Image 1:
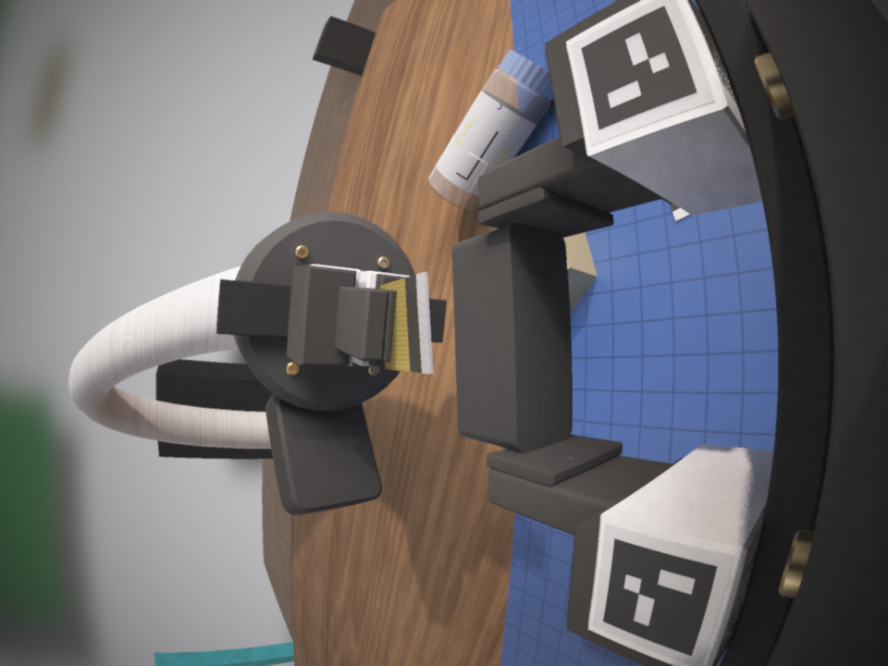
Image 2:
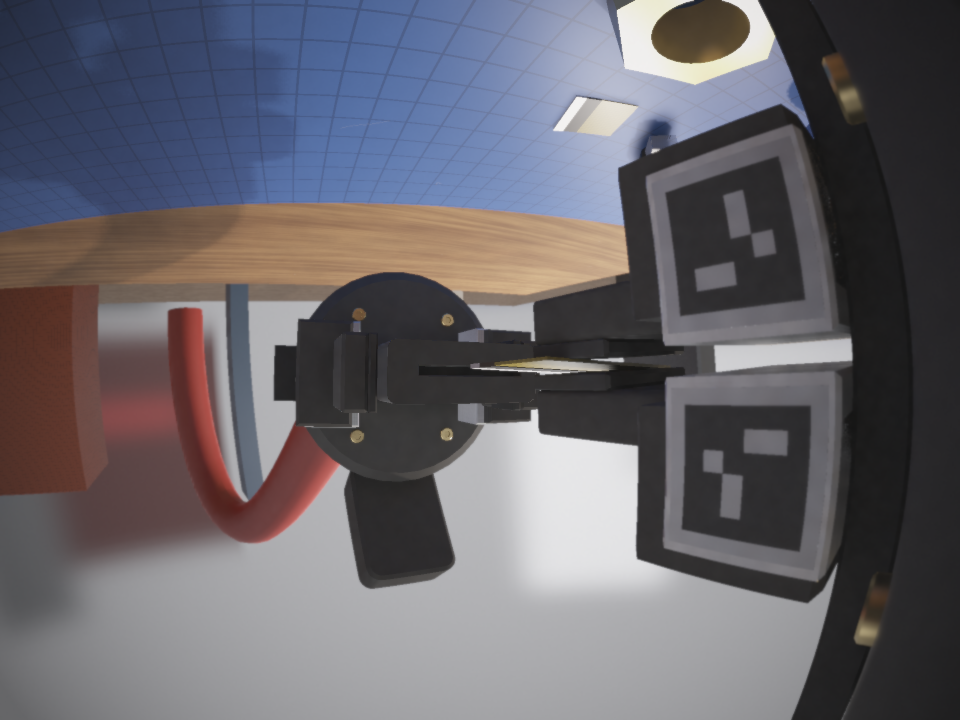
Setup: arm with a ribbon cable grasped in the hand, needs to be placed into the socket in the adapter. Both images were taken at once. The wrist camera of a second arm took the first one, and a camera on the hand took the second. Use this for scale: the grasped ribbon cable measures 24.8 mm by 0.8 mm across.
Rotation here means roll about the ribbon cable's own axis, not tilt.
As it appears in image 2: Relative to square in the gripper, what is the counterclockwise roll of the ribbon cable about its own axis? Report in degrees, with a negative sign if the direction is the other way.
-5
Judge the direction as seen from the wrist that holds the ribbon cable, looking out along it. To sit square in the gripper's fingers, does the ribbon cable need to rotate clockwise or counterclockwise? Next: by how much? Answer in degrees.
Counterclockwise, 5°
